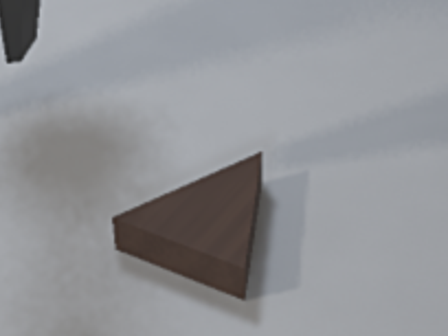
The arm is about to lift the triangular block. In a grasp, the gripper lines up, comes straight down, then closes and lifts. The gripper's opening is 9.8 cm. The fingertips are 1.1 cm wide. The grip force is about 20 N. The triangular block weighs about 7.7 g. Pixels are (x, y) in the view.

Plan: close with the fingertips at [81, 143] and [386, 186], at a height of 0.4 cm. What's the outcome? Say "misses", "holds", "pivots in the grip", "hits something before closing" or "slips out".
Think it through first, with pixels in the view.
Way in: clear.
The fingers overlap it by 0.8 cm from their tips.
Width at the pads: 0.2 cm
Once gripped, the pads press on it about 25° from head-on.
Weight: about 7.7 g
Center of mass: [207, 226], 3.0 cm horizontally from the middle of where it's gripped
The pads can hold that.
Answer: holds
